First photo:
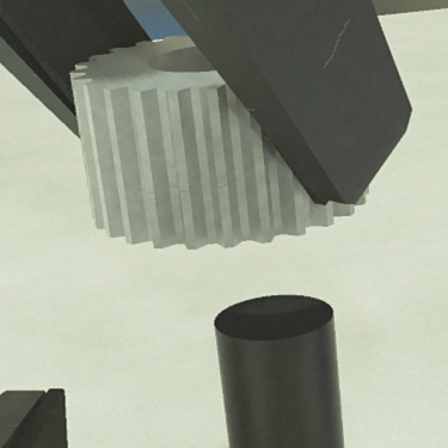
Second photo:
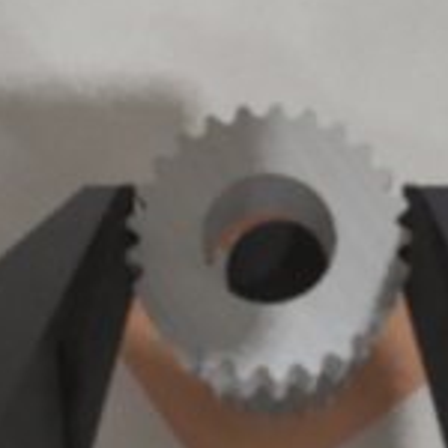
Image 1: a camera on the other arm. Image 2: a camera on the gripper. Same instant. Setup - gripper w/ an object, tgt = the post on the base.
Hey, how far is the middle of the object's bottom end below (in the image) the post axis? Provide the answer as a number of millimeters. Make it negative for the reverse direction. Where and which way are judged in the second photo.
3.3

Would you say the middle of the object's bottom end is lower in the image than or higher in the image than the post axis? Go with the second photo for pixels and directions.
Lower

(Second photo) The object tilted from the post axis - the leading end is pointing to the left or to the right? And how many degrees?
0 deg

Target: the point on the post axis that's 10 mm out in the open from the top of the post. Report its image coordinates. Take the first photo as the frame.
(265, 233)

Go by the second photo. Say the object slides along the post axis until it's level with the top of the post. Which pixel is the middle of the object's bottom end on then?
(268, 296)

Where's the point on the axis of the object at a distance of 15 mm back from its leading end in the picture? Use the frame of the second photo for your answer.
(269, 239)

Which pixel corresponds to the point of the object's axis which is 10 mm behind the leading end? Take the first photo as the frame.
(221, 111)

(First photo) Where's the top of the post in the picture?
(273, 316)

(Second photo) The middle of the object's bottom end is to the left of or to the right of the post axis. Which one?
Left

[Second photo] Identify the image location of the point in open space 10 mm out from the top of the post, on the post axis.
(279, 252)

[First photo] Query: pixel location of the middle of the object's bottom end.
(231, 202)

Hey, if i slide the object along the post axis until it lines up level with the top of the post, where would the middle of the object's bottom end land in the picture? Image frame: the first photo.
(244, 323)

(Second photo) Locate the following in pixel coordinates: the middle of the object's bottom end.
(268, 271)

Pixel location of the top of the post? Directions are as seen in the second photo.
(278, 271)

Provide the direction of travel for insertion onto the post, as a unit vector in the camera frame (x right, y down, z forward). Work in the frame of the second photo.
[0.00, 0.27, 0.96]

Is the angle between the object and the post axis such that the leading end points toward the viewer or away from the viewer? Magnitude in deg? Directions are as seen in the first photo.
0 deg
